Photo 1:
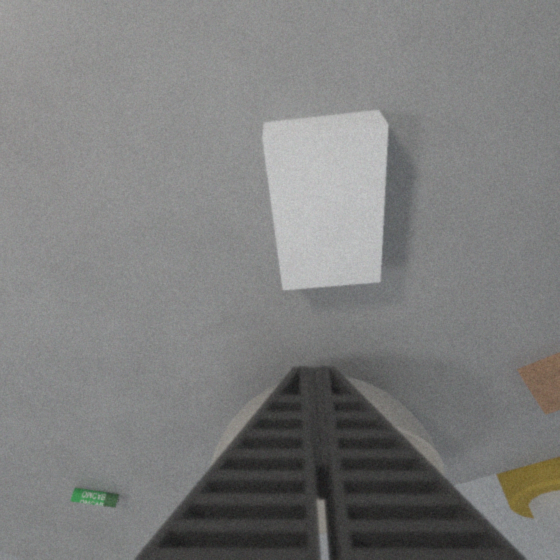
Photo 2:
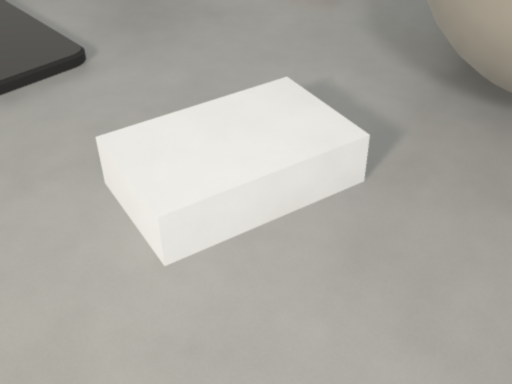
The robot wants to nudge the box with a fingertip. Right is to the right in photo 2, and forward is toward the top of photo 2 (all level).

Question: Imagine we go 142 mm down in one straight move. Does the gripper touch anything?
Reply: Yes
